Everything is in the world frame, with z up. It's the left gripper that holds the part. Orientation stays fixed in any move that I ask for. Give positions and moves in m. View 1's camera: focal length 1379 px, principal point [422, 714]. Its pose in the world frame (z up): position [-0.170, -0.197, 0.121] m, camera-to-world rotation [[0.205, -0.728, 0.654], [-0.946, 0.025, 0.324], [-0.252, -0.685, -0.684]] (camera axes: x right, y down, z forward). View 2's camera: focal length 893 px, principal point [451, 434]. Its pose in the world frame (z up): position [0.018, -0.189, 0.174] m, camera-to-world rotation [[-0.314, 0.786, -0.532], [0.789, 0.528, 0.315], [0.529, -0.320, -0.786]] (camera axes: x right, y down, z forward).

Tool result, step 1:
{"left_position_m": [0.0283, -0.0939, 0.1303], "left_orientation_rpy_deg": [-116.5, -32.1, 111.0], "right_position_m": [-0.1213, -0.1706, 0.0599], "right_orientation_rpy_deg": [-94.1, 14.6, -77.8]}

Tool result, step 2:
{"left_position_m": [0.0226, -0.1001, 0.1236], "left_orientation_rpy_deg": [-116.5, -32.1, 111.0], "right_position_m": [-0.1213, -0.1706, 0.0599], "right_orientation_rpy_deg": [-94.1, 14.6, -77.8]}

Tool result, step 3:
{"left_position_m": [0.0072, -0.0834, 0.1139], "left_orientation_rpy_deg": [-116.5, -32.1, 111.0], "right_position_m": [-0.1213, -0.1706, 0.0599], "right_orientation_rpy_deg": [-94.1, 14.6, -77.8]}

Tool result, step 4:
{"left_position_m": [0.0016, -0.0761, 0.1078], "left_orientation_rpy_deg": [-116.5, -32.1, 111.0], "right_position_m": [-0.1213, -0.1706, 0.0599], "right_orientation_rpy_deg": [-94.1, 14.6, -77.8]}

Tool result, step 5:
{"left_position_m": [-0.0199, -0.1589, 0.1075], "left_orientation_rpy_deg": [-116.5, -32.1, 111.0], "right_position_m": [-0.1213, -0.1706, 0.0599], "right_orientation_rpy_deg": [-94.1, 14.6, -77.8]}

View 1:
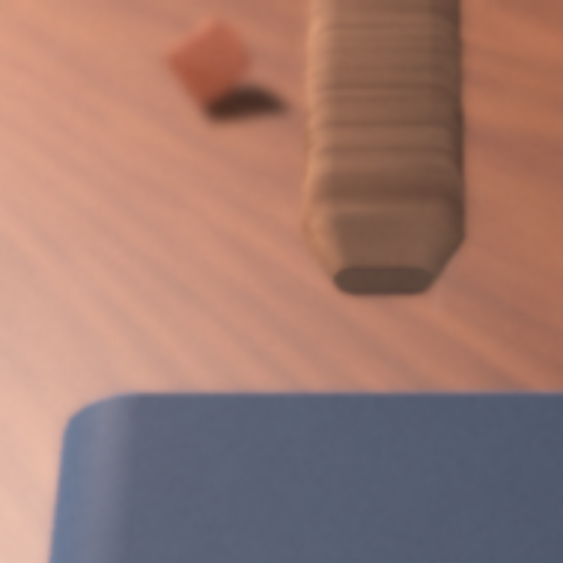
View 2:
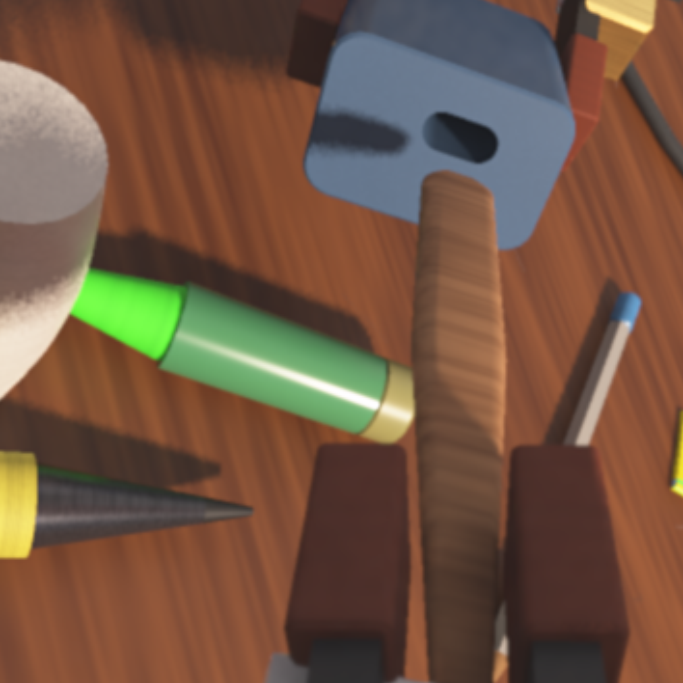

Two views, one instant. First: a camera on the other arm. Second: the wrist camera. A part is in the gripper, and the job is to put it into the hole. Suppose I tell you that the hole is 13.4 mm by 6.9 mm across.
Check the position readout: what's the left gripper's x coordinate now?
-0.0199

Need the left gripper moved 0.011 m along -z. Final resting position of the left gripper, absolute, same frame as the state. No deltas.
[-0.0199, -0.1589, 0.0965]

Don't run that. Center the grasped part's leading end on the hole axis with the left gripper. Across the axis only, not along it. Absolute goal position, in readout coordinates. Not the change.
[-0.0202, -0.1588, 0.1081]
